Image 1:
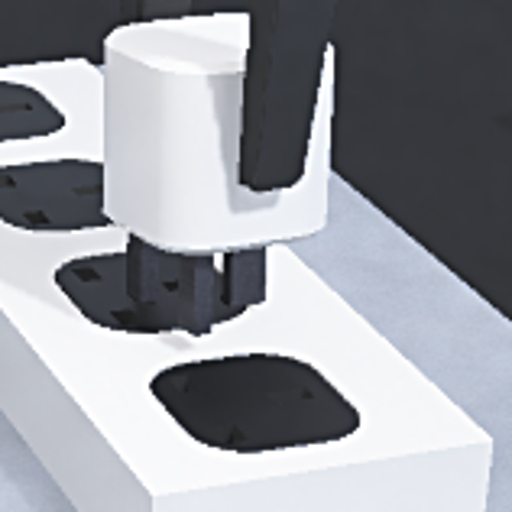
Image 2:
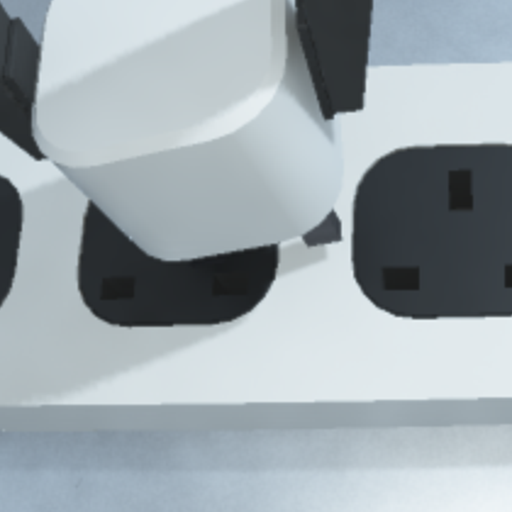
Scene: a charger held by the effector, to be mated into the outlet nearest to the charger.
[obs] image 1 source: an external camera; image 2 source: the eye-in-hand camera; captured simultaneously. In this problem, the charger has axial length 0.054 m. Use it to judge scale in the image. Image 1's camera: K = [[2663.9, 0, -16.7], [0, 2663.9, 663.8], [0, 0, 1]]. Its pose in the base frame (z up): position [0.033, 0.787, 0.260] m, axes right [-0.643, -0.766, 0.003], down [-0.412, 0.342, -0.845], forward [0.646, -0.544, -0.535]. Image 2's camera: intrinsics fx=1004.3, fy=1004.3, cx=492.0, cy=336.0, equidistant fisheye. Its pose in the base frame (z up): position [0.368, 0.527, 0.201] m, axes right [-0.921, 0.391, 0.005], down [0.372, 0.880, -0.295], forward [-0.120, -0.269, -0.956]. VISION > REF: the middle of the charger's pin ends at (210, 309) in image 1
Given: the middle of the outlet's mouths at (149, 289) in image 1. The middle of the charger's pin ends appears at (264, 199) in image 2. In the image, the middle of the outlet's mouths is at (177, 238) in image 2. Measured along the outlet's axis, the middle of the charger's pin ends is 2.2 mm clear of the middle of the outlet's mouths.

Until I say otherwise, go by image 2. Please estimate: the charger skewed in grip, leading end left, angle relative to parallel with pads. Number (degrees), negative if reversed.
-5.9
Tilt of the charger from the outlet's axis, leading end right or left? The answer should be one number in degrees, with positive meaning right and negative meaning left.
6.2
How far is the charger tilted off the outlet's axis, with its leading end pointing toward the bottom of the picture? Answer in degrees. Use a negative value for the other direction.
1.2
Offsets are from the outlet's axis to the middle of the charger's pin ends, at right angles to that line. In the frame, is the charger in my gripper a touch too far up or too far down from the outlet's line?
up
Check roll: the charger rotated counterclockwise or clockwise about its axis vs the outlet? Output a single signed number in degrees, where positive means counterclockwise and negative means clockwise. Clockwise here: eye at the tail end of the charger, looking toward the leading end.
5.8
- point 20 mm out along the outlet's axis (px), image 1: (153, 197)
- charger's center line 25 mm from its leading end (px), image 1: (214, 186)
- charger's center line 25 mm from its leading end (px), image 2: (218, 132)
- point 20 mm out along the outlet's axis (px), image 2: (144, 192)
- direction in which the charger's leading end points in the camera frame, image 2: [0.10, 0.31, 0.94]
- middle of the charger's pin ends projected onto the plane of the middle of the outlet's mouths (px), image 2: (267, 204)
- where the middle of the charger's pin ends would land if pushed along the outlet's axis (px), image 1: (209, 319)
